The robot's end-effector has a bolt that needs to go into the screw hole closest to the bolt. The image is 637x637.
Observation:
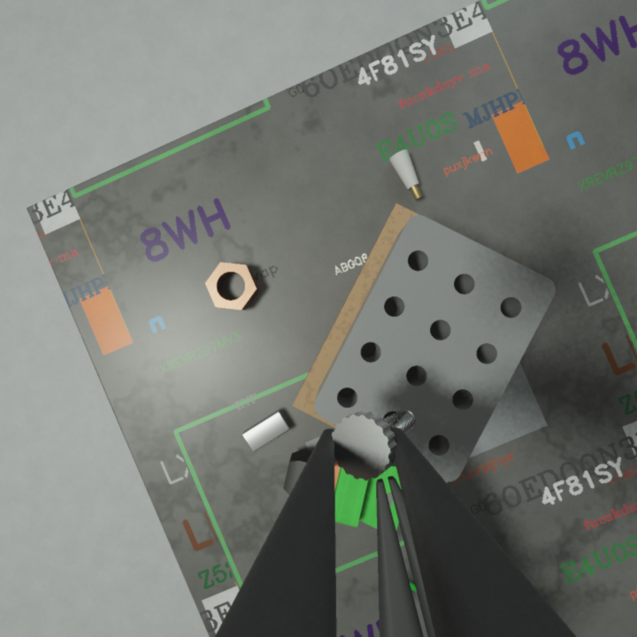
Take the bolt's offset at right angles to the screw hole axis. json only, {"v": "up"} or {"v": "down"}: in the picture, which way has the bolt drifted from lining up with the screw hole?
{"v": "up"}
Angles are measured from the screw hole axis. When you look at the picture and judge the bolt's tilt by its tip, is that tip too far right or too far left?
The tip is too far right.
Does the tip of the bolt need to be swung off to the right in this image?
No.
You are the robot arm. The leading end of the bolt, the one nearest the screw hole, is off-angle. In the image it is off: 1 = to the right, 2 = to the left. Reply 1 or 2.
1
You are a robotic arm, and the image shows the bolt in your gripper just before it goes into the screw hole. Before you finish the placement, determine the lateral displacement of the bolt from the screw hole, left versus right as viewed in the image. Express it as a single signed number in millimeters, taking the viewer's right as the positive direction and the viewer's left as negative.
+0.7 mm
